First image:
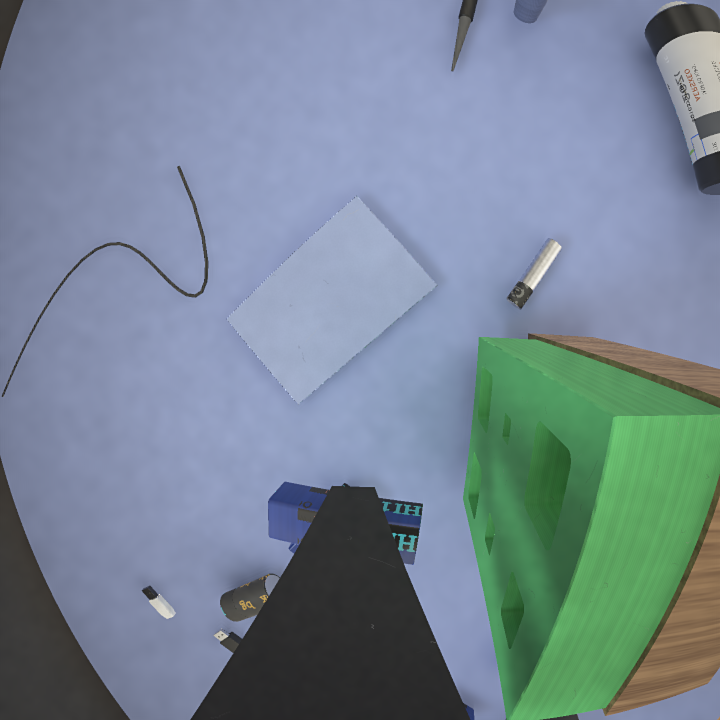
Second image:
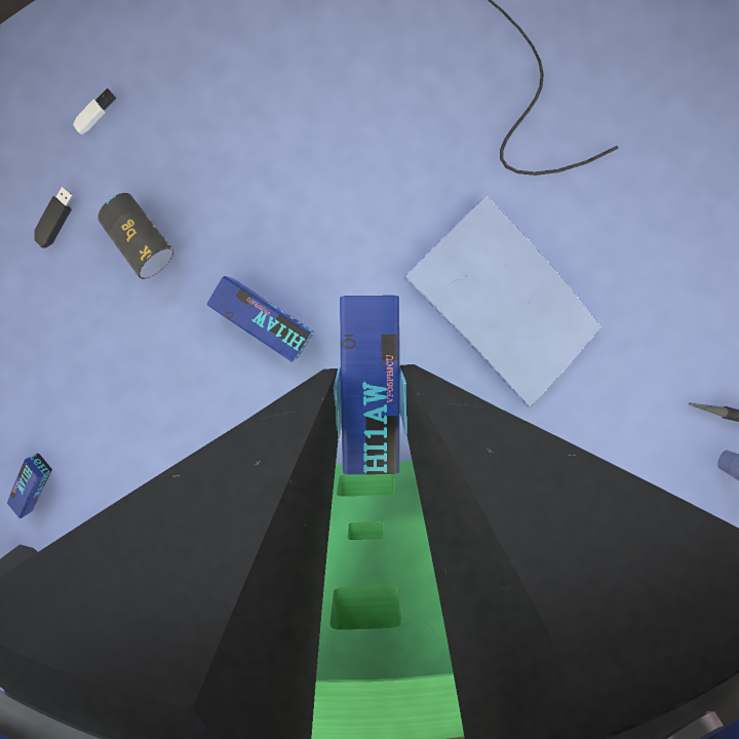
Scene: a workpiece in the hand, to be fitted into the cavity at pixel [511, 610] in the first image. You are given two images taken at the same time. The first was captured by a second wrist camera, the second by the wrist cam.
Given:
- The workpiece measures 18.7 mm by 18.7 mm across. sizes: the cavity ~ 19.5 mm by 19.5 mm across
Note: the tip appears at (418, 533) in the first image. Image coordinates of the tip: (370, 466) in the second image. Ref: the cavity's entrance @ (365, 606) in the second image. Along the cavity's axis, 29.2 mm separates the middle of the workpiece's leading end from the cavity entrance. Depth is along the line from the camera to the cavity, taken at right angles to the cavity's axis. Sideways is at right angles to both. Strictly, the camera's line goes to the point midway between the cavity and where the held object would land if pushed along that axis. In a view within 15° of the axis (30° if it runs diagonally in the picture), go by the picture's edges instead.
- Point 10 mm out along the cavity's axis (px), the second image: (363, 580)
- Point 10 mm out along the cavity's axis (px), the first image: (480, 611)
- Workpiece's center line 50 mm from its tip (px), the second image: (369, 319)
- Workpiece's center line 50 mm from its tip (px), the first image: (293, 512)
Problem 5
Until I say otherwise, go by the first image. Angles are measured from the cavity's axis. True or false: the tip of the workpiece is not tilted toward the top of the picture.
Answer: True
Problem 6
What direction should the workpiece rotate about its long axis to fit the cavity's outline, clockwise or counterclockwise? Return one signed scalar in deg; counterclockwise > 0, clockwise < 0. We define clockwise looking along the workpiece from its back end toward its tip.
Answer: 0.0
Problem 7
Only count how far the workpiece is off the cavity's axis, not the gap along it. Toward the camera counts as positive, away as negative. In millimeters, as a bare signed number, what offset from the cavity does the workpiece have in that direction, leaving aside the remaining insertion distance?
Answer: -28.5
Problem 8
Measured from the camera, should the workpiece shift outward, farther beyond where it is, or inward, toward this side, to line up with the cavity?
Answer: Inward
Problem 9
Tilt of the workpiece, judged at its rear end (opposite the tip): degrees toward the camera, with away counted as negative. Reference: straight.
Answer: -1.9°
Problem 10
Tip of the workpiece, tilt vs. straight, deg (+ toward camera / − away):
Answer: 1.9°
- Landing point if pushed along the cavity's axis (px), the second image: (374, 538)
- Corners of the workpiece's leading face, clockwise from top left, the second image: (345, 459), (396, 458), (400, 474), (342, 474)
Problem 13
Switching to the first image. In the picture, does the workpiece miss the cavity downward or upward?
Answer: It misses upward in the picture.
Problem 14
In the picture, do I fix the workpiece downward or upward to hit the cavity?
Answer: Fix it downward in the picture.
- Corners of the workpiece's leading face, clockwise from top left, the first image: (423, 501), (420, 526), (413, 567), (417, 540)
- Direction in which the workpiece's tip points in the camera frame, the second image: [0.01, 1.00, 0.05]
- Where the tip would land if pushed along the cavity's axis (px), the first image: (493, 535)
